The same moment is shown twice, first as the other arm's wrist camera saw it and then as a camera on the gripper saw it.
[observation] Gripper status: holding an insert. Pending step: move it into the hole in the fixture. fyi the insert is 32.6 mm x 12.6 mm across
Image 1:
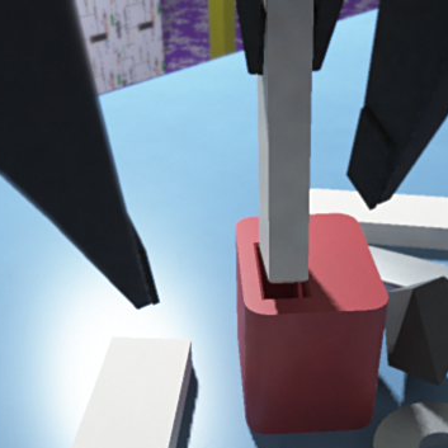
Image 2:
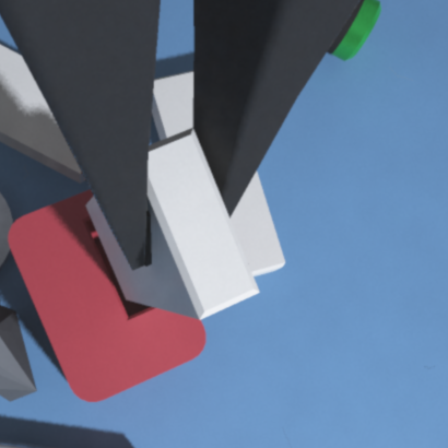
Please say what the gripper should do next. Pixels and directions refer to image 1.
Tilt the insert's top 10 deg closer to the camera, pivoting on its tip. Move the insert 4.2 mm farther from the camera. Then slide it straight in.
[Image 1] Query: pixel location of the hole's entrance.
(280, 268)
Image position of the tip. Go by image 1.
(282, 264)
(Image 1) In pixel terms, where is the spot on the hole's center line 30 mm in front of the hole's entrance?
(282, 191)
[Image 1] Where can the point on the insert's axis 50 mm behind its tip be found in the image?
(282, 115)
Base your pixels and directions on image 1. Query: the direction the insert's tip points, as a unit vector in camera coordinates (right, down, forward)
[0.03, 0.90, 0.43]
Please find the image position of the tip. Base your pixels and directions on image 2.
(123, 245)
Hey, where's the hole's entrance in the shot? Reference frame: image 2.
(127, 259)
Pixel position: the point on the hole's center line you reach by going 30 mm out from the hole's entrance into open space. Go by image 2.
(136, 239)
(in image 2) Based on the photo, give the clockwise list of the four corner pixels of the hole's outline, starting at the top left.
(85, 220), (126, 204), (168, 299), (128, 316)
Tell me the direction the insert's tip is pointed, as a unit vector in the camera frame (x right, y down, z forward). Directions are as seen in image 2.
[-0.18, -0.04, 0.98]
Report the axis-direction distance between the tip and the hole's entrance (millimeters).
4.3 mm
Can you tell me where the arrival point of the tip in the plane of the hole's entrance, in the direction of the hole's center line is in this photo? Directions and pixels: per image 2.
(122, 248)
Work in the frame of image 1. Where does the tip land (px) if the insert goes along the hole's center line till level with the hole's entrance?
(282, 275)
